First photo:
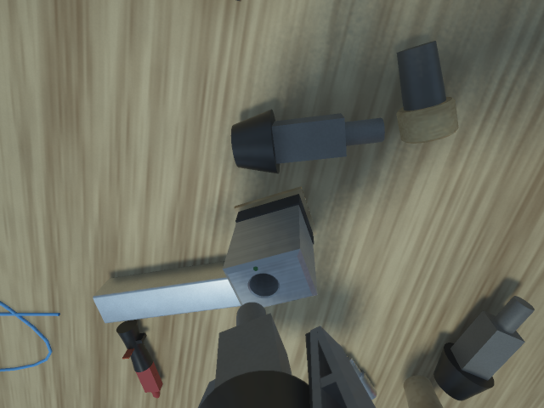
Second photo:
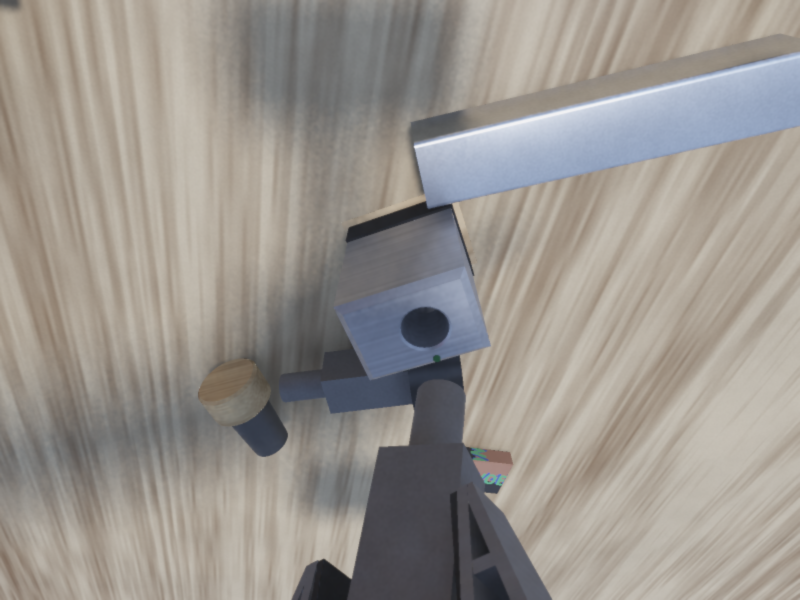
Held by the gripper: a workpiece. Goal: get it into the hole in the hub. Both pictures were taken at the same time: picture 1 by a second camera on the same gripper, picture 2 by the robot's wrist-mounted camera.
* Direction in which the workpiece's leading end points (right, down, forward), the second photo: [0.16, -0.70, 0.69]

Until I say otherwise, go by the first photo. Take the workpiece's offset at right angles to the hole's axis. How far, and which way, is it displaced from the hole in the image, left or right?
3.3 mm left

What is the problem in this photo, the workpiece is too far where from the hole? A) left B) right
A
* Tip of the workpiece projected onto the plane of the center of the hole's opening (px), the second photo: [436, 340]

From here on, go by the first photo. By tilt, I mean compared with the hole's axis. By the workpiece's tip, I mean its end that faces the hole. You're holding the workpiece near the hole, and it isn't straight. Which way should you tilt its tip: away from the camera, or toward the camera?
toward

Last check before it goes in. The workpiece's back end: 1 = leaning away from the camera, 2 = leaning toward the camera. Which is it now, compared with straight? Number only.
2
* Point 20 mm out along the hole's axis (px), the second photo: [428, 381]
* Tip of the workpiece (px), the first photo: [251, 314]
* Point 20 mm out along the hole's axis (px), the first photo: [259, 322]
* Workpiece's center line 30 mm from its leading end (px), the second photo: [424, 532]

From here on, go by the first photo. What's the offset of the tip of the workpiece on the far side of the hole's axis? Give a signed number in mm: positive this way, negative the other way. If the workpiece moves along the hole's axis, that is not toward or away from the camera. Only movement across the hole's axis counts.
-3.1

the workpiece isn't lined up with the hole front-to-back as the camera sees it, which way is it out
forward, toward the camera

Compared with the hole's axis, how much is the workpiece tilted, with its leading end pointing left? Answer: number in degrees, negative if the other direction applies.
+7.3

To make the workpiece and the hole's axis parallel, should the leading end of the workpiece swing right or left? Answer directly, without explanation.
Right
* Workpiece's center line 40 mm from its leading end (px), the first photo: [258, 400]
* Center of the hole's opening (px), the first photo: [263, 286]
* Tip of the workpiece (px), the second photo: [441, 393]
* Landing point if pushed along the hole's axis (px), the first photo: [256, 279]
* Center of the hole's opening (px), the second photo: [425, 329]

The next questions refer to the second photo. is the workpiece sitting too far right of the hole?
yes

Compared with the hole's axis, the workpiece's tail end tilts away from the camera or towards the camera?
Away

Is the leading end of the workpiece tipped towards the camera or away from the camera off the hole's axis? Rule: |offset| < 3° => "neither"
Towards
